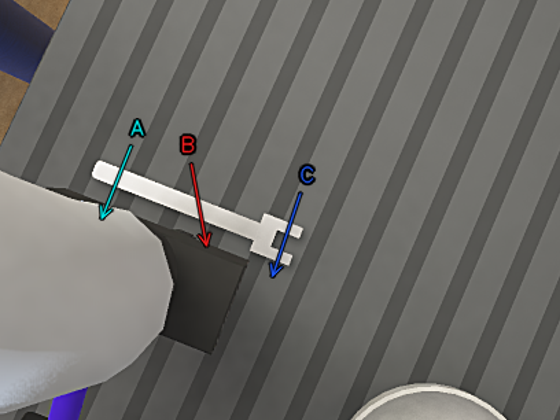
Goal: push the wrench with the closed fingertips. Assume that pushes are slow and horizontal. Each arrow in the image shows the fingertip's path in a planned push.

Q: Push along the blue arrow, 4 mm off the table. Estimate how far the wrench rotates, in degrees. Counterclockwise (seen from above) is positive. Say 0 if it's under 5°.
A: -30
